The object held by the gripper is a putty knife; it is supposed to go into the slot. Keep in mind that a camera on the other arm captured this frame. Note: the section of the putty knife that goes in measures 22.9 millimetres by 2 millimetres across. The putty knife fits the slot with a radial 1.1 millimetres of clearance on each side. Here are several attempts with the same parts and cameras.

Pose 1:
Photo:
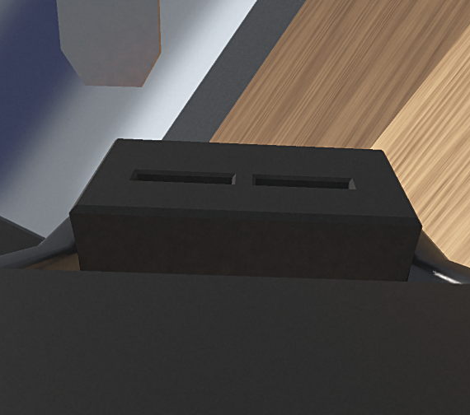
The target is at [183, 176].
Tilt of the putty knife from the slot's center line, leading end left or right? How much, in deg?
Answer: left, 3°
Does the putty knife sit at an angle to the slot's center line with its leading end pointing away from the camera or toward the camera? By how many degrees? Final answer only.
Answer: toward, 18°
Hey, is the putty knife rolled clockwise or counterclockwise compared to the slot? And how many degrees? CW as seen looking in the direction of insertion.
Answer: clockwise, 2°
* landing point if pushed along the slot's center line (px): [124, 166]
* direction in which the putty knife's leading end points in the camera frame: [-0.03, 0.96, 0.27]

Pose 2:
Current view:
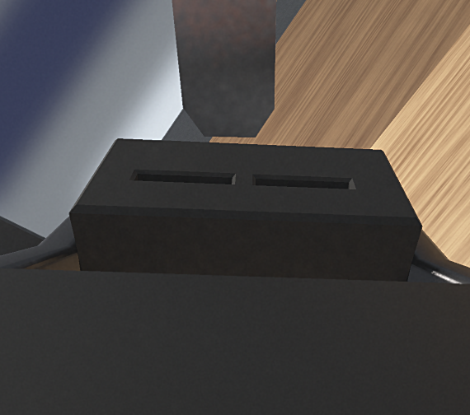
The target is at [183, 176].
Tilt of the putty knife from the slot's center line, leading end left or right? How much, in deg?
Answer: right, 3°
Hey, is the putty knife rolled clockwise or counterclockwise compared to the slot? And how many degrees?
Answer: clockwise, 3°
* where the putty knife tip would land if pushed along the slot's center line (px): [229, 167]
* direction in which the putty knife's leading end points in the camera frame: [0.00, 0.83, 0.55]

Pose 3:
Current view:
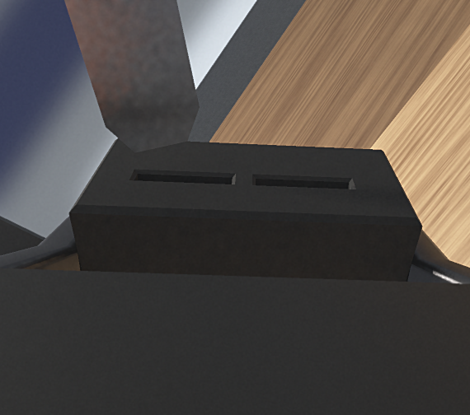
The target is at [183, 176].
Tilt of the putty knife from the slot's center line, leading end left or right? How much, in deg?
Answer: right, 10°
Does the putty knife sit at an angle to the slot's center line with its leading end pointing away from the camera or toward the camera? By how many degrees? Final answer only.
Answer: toward, 7°
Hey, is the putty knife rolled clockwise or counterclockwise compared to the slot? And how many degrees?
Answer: counterclockwise, 15°
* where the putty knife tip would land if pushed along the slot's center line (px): [163, 172]
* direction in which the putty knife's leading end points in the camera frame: [0.14, 0.87, 0.48]

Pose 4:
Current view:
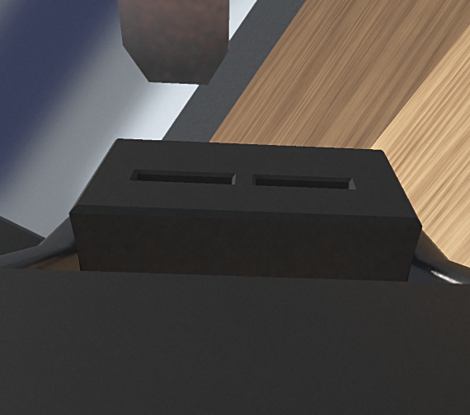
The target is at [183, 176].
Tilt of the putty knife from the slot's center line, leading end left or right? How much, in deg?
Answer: 0°
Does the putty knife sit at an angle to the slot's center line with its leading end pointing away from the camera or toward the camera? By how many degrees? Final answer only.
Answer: 0°
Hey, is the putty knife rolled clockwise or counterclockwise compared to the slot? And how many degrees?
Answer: 0°
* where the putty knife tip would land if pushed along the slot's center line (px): [183, 176]
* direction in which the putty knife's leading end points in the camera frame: [-0.05, 0.83, 0.55]

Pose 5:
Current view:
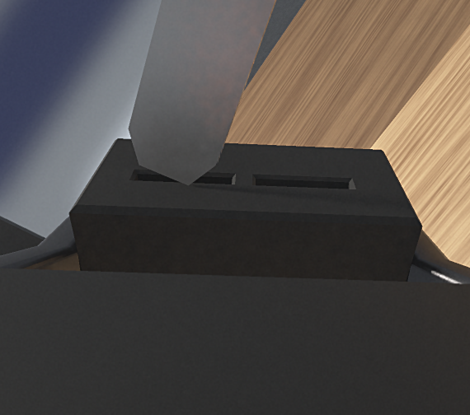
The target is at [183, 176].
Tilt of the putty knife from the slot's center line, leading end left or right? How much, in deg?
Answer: left, 19°
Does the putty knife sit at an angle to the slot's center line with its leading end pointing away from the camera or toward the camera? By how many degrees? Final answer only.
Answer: toward, 4°
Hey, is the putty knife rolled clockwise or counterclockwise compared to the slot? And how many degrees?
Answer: clockwise, 11°
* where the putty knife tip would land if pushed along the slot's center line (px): [165, 182]
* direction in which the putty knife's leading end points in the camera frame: [-0.36, 0.84, 0.40]

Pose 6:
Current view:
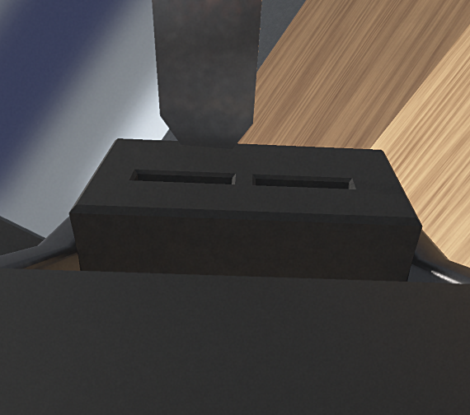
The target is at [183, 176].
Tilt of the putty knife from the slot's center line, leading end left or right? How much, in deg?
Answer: left, 1°
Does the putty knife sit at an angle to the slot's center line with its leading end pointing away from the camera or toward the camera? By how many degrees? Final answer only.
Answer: away, 5°
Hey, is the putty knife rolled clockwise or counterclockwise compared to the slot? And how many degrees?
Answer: clockwise, 2°
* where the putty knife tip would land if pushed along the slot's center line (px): [207, 170]
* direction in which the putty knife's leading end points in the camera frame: [-0.08, 0.78, 0.62]

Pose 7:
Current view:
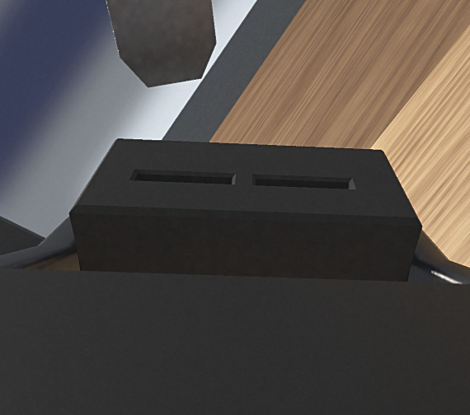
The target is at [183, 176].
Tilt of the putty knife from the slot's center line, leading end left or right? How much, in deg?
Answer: right, 7°
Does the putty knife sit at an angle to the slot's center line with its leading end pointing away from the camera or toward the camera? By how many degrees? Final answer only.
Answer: toward, 1°
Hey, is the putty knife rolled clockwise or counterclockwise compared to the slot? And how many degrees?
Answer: counterclockwise, 19°
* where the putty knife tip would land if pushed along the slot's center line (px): [179, 162]
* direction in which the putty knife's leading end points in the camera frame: [0.07, 0.83, 0.55]
